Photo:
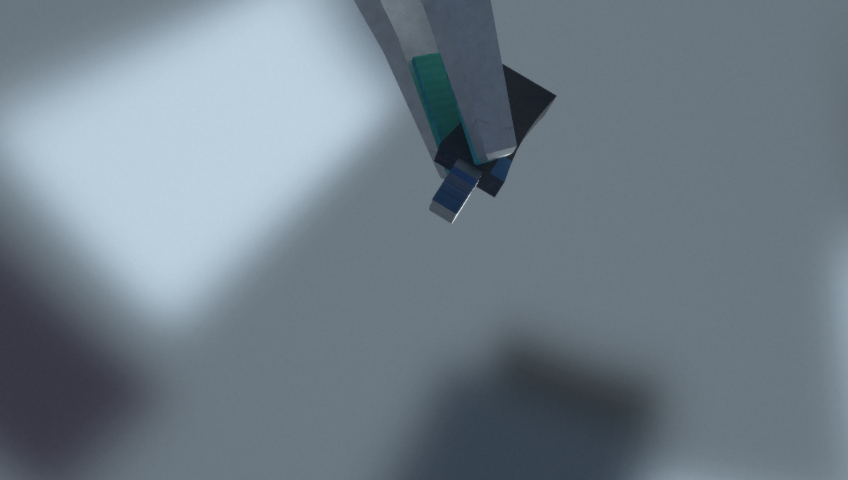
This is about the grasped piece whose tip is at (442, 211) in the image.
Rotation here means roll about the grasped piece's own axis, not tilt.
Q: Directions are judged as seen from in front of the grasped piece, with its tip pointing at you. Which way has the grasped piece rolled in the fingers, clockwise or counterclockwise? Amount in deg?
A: 19° counterclockwise
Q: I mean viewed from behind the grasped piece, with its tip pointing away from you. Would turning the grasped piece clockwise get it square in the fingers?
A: No
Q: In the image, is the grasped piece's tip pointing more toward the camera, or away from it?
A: Toward
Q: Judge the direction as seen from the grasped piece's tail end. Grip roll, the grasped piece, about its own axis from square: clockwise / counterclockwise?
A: Clockwise
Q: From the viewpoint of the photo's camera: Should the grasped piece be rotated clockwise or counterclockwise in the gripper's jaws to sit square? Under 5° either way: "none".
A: Clockwise
